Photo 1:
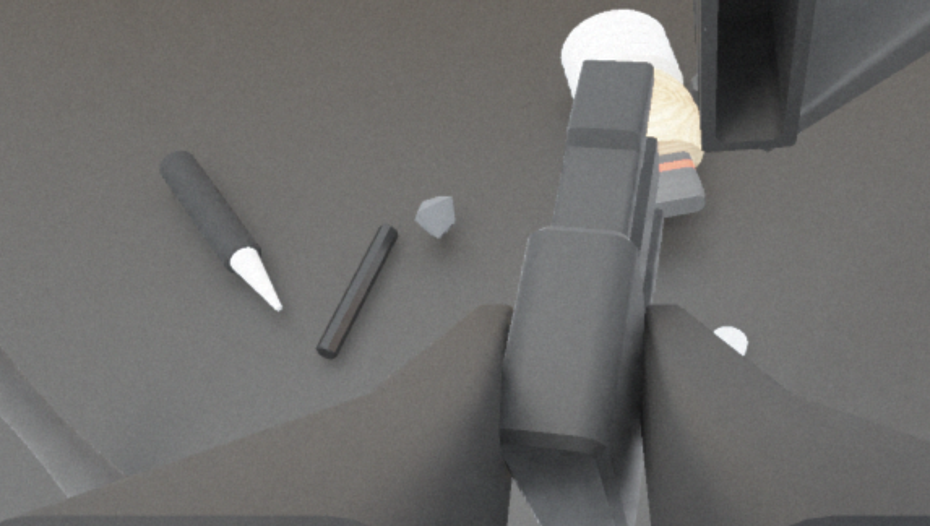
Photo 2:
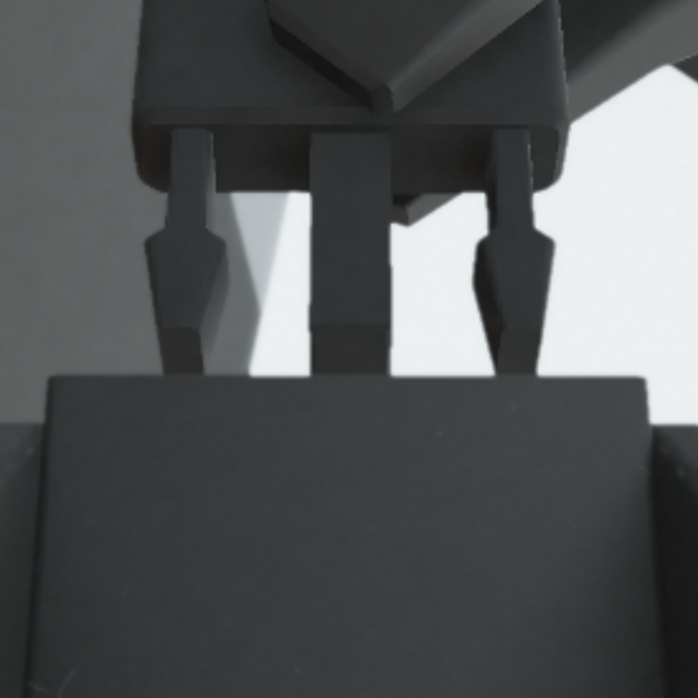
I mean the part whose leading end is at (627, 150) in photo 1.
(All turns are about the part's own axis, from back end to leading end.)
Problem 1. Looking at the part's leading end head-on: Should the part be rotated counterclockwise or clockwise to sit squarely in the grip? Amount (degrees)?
6° counterclockwise
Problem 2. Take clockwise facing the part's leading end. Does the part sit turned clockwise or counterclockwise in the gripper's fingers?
clockwise
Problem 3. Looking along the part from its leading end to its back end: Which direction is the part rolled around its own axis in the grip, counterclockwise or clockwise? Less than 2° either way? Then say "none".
clockwise
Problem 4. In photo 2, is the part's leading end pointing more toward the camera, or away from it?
toward
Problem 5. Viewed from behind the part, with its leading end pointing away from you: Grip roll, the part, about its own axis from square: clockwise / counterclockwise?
counterclockwise
